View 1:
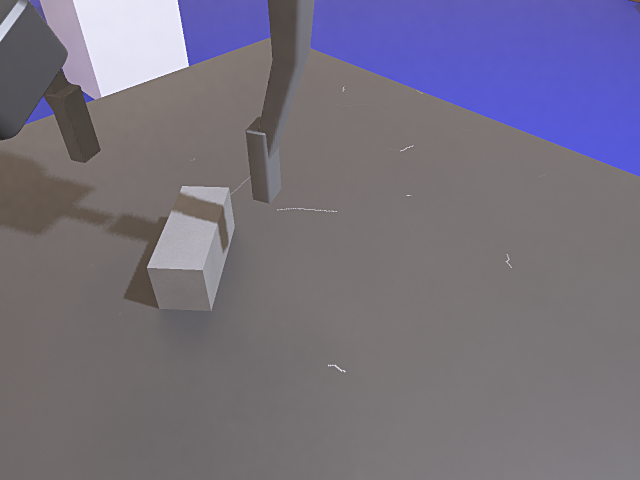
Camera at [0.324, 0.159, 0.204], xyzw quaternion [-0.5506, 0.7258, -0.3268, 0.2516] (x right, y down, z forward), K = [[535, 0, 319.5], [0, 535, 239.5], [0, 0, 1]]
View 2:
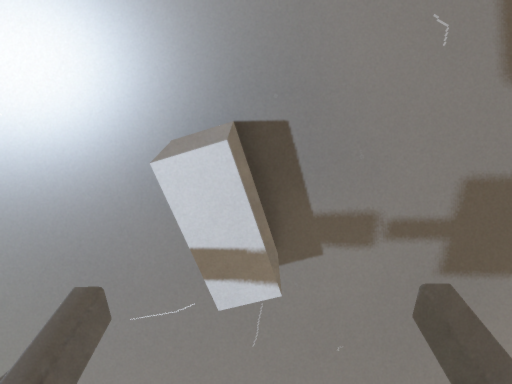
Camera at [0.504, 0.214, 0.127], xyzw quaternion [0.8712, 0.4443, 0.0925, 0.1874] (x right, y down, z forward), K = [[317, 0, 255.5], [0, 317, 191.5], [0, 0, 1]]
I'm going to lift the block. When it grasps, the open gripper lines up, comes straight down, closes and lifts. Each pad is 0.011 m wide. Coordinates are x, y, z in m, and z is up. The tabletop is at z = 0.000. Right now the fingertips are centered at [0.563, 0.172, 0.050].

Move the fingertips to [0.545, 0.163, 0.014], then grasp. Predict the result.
It's held firmly, and lifts cleanly.
